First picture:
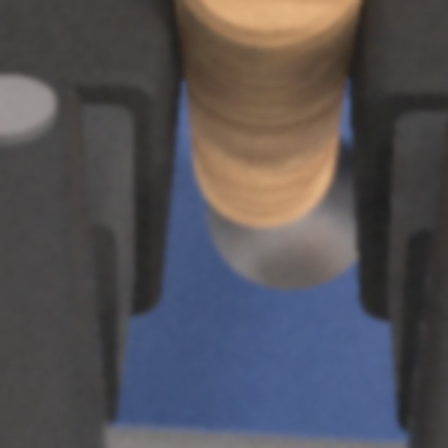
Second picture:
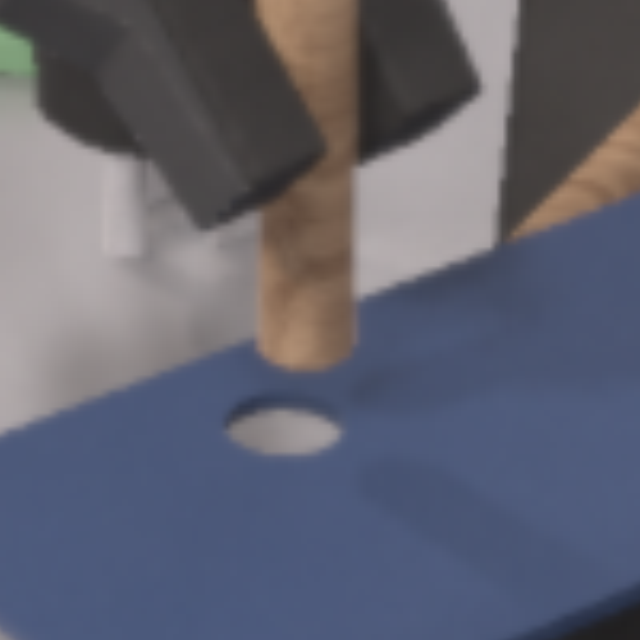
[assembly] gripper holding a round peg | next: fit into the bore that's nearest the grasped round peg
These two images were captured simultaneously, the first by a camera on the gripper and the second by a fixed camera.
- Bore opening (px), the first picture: (290, 202)
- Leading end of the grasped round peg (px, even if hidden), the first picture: (263, 157)
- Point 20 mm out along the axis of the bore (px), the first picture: (285, 129)
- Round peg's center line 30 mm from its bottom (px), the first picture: (267, 19)
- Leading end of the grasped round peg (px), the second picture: (306, 349)
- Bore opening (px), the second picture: (284, 423)
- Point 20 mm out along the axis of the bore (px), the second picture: (289, 243)
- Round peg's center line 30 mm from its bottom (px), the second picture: (305, 71)
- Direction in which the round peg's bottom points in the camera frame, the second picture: [0.03, 0.81, 0.58]
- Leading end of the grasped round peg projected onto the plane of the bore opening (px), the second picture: (304, 422)
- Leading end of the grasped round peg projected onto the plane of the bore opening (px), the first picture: (267, 186)
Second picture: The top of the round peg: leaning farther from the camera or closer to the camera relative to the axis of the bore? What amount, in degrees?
Closer, 1°
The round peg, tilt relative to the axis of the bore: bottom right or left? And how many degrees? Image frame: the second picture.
Right, 1°
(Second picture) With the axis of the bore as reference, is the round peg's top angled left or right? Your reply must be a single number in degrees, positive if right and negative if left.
-1
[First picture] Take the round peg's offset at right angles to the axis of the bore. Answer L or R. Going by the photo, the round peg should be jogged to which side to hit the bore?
R
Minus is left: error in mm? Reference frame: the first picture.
-1.6 mm
